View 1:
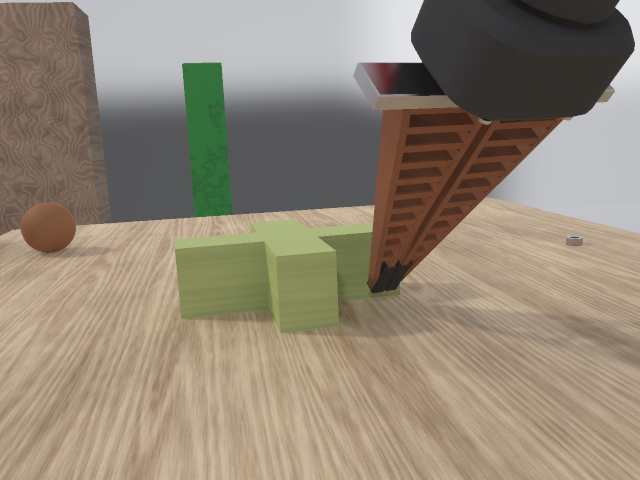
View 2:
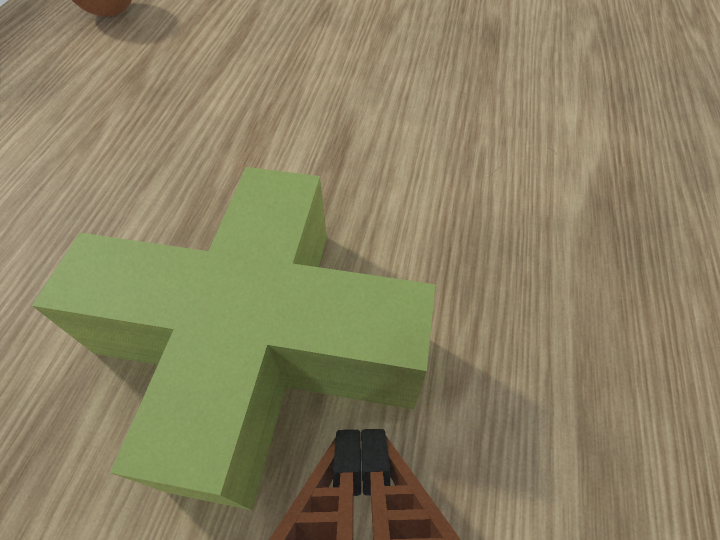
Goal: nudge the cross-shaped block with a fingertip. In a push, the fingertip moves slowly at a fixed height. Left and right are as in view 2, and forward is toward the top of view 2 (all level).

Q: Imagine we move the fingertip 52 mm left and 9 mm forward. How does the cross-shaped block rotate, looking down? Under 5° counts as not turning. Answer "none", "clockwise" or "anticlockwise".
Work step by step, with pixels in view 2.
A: The push goes from [360, 440] to [189, 410].
In view 2, it goes mostly left.
The center of mass is at [248, 322]. Projected to the push's height, it's at [253, 332].
The push's line passes below the center of mass.
Pushing left, below the center of mass, turns it clockwise.
Answer: clockwise

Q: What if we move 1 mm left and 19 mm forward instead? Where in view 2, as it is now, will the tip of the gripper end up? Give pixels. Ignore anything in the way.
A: [357, 376]

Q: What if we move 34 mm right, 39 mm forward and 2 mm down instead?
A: [459, 322]
